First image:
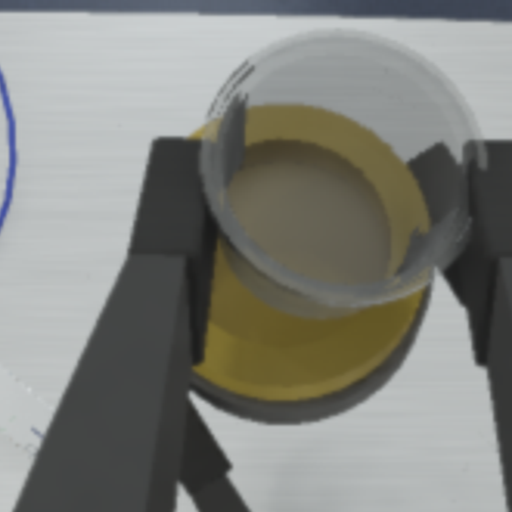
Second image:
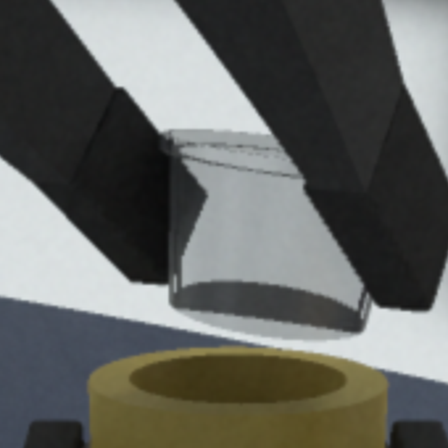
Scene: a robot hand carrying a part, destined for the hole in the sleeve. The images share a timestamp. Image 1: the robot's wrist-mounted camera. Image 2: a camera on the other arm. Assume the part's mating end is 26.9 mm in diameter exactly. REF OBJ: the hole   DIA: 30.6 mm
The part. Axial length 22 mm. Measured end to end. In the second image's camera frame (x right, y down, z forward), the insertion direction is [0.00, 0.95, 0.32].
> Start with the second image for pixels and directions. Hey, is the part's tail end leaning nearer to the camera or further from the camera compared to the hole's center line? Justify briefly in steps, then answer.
If it were straight, the part would be seen about 81° from end-on
It's seen about 76° from end-on
Its tail end leans 81 - 76 = 5° nearer to the camera, so its leading end points further from the camera
Answer: nearer

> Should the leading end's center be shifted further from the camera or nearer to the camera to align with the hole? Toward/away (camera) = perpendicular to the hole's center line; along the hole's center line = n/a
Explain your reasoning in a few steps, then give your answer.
The second image: leading end at (267, 311), hole at (238, 376)
The first image: leading end at (317, 219), hole at (282, 240)
Let g be the gap along the axis, d the offset away from the second image's camera, and s the offset to the right in the second image
s ≈ 4.0 mm
In the second image it looks 8.9 mm out along the axis: 0.97 g + 0.23 d = 8.9
In the first image it looks 2.4 mm out along the axis: 0.3 g + 0.84 d + 0.44 s = 2.4
Solving: g = 9.8 mm, d = -2.7 mm
Answer: further

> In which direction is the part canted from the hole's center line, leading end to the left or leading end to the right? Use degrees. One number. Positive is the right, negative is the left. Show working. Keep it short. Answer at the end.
Leading end at (267, 311)
20 mm back along its center line: (287, 165)
If it were straight, that would be at (269, 162)
The difference has a component of 18.0 px to the right
At about 7.63 px/mm, that's 18.0 / 7.63 = 2.4 mm
Its tail end leans asin(2.4 / 20) = 7° that way, so its leading end points to the left
Answer: -7
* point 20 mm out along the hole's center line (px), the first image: (279, 190)
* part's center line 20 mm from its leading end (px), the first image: (343, 167)
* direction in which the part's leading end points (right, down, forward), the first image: [-0.12, 0.36, 0.93]
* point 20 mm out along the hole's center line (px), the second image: (239, 233)
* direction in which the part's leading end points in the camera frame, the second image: [-0.11, 0.91, 0.40]
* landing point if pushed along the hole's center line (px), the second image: (266, 381)
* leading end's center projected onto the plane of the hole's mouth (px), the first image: (316, 242)
